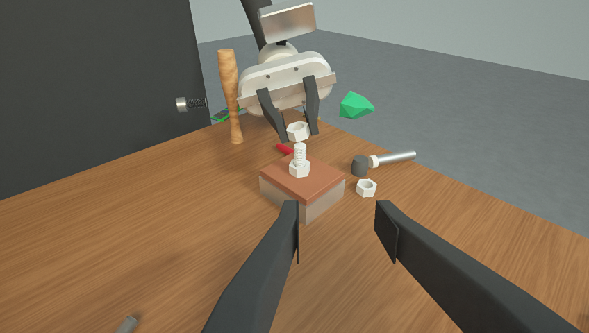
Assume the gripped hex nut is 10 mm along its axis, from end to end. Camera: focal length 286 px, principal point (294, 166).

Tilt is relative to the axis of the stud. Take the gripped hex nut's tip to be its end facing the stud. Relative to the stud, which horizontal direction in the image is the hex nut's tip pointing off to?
Right
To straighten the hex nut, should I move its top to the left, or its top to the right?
Top to the right
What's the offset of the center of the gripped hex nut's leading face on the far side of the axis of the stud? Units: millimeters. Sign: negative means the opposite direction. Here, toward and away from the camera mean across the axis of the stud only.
+3.6
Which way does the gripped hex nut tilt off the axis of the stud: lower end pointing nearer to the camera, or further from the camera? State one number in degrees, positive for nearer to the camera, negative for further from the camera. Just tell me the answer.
-2
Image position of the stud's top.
(300, 145)
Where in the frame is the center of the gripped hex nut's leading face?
(299, 136)
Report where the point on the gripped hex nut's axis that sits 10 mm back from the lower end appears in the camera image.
(297, 127)
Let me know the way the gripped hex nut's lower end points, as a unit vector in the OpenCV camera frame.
[0.22, 0.78, 0.59]
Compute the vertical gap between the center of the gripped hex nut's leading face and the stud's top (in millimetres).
8.0
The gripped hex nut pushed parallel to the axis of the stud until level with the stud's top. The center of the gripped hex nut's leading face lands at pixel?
(299, 143)
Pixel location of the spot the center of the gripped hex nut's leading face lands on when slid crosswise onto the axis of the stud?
(300, 138)
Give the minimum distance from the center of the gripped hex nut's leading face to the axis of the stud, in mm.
3.7
